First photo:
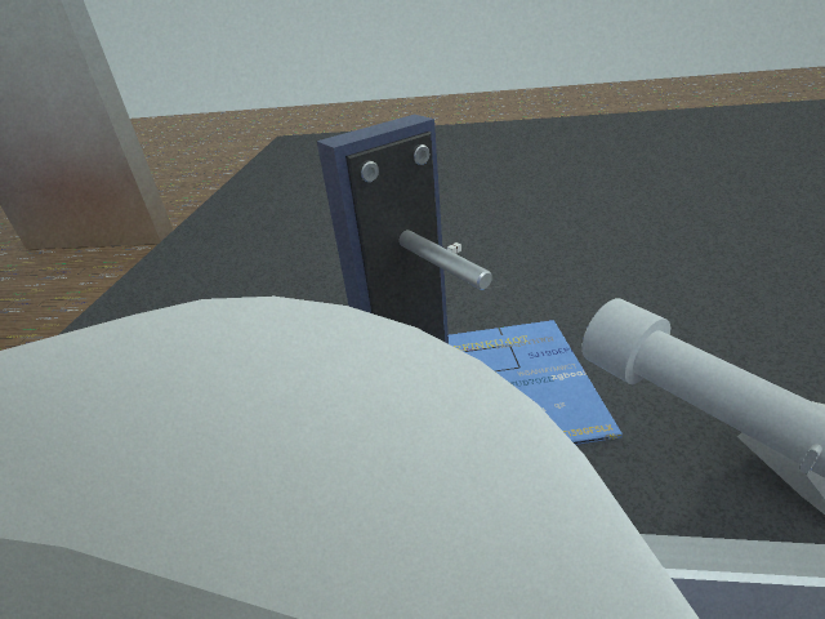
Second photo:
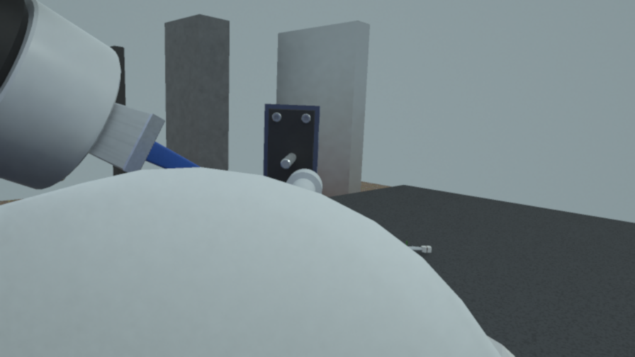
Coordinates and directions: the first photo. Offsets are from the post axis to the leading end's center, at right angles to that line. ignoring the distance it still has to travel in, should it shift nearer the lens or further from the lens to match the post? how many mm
nearer the lens, 15 mm
